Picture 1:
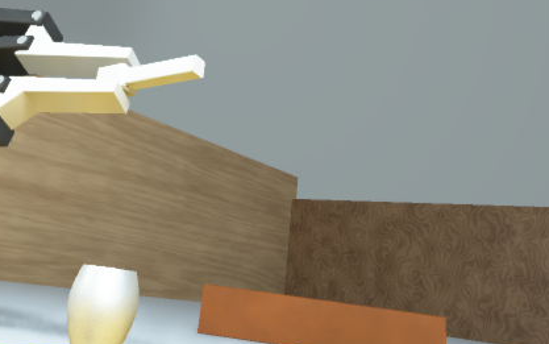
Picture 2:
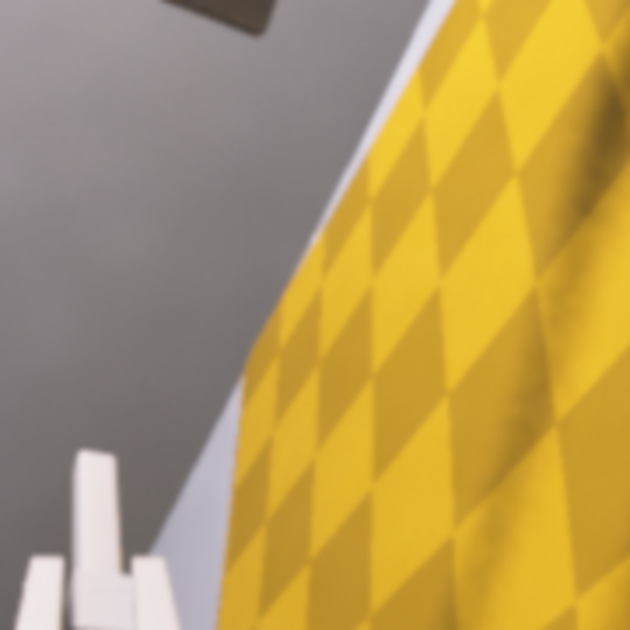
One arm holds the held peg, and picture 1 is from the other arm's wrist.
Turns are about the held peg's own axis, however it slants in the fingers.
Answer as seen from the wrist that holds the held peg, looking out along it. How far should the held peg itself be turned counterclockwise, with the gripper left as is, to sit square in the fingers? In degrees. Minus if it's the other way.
13
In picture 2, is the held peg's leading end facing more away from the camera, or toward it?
away
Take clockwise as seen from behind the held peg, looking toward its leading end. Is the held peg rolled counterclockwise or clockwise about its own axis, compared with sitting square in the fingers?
clockwise
